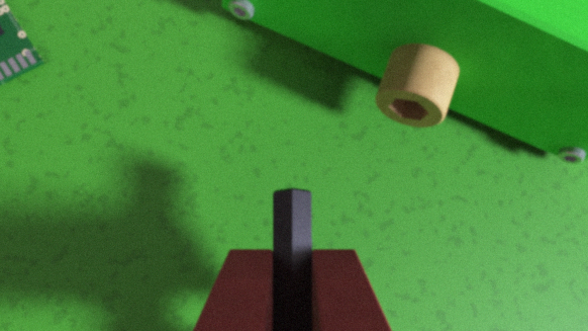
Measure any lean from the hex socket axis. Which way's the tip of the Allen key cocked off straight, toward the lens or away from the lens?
Toward
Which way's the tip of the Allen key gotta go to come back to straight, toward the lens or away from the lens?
Away
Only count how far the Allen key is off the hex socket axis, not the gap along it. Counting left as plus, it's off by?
17.5 mm
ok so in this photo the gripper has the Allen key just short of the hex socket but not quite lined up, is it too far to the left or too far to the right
too far to the left
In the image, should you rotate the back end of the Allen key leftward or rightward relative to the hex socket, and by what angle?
Leftward, 20.5°
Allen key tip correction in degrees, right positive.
20.5
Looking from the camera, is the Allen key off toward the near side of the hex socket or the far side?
Near side
